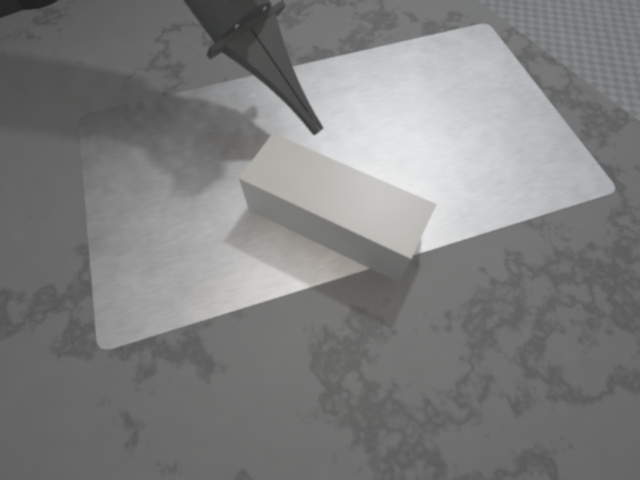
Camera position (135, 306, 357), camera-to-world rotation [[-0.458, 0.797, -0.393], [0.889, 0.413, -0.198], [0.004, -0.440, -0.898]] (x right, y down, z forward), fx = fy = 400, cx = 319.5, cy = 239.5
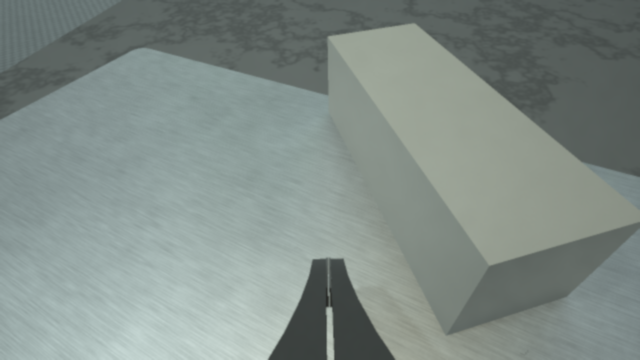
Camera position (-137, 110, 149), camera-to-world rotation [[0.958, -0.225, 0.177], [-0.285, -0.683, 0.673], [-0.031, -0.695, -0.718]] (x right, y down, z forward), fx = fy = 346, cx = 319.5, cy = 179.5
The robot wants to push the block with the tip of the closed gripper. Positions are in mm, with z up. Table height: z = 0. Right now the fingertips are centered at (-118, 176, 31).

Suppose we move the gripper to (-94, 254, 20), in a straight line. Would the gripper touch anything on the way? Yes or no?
No

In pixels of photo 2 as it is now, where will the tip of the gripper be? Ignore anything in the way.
(328, 147)

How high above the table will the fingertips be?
20 mm
